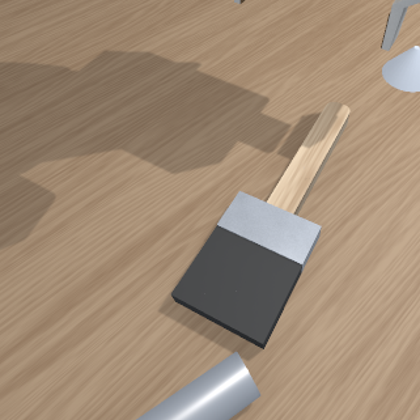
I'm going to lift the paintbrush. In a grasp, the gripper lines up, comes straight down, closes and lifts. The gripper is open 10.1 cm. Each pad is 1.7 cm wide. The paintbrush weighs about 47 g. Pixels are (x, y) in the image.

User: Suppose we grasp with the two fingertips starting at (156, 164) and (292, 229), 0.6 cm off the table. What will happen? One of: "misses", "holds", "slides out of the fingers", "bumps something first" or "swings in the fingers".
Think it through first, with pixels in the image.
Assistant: Way in: a finger hits the paintbrush at (286, 235).
Answer: bumps something first
